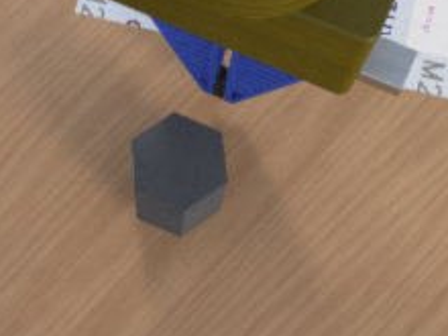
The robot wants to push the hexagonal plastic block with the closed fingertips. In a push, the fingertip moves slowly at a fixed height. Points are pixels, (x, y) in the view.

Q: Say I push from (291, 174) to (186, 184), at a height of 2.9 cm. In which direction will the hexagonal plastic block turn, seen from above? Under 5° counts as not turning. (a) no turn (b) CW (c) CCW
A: b
